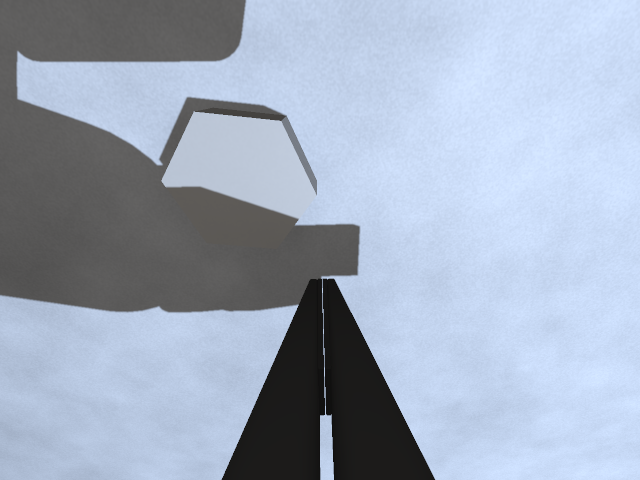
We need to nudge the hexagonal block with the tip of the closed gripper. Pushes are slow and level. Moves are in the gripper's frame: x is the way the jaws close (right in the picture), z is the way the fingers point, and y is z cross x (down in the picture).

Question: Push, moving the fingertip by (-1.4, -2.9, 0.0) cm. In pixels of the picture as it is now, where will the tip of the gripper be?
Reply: (269, 220)

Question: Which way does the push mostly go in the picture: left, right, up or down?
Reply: up

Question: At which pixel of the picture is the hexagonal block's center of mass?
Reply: (245, 180)

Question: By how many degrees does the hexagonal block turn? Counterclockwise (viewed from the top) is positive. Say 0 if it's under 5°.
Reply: 0

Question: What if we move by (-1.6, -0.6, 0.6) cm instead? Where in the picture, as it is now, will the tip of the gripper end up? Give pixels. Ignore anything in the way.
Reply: (272, 274)
